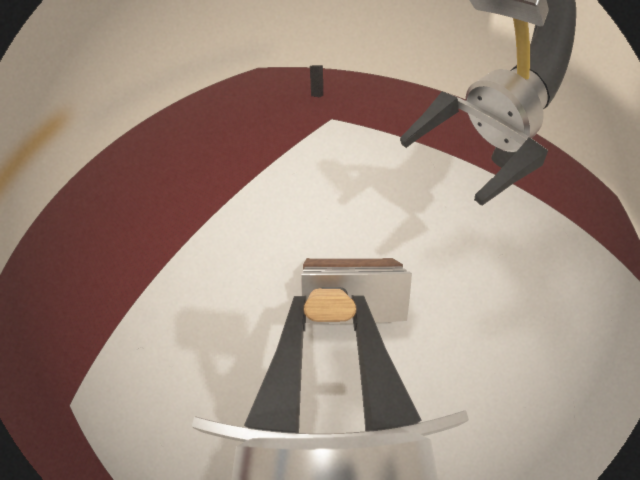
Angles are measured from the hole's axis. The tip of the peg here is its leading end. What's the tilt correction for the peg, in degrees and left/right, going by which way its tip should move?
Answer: 2° right
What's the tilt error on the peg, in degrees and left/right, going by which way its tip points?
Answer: 2° left
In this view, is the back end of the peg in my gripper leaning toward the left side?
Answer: No
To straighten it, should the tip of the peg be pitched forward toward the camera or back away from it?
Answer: The tip should be pitched forward toward the camera.
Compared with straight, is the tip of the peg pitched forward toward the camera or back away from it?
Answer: The tip is pitched back away from the camera.
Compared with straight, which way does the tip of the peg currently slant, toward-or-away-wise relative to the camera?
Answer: Away from the camera
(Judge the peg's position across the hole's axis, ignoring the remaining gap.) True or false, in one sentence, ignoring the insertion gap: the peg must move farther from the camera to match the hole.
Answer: True, it must move farther from the camera.
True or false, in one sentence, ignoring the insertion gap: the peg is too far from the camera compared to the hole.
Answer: False, it is not too far from the camera.
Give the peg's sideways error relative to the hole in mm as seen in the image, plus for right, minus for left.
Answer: -3.0 mm
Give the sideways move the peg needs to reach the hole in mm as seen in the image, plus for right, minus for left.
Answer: +3.0 mm
